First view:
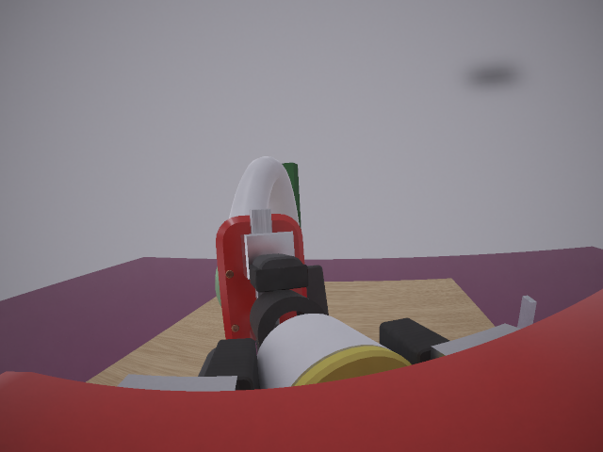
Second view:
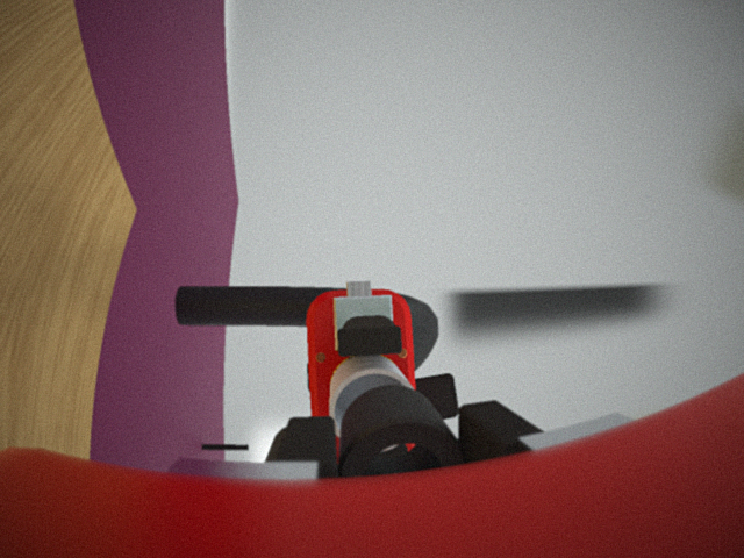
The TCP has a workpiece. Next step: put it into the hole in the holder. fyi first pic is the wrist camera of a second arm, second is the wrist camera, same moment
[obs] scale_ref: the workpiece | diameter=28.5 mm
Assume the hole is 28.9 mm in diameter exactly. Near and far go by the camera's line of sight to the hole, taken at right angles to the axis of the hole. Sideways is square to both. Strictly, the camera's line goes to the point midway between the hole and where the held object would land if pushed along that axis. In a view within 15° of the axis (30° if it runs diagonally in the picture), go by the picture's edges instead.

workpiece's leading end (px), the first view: [294, 332]
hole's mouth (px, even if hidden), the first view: [309, 364]
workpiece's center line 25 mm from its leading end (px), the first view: [280, 318]
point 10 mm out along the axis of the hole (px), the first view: [299, 352]
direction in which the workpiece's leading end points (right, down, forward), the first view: [0.28, -0.08, -0.96]
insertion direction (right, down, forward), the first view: [0.30, -0.04, -0.95]
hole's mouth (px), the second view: [374, 412]
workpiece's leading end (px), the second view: [390, 431]
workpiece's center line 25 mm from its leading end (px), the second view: [402, 472]
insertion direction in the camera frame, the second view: [-0.10, 0.02, 0.99]
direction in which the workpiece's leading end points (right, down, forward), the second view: [-0.06, 0.03, 1.00]
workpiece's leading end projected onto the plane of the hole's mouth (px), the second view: [379, 403]
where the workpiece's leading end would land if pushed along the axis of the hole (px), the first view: [318, 357]
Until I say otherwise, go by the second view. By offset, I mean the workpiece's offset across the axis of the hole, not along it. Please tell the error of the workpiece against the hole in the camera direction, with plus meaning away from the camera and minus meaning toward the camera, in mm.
-2.7 mm
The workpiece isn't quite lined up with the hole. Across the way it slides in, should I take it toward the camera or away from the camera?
away
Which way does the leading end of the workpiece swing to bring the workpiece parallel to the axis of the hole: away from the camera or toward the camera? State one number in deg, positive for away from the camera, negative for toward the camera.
-1
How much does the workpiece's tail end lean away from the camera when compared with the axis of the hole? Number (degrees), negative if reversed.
-1
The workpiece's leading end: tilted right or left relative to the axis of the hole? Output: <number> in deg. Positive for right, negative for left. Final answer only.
2
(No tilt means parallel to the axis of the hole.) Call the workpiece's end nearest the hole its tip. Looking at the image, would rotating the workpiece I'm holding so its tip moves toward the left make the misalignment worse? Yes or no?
No
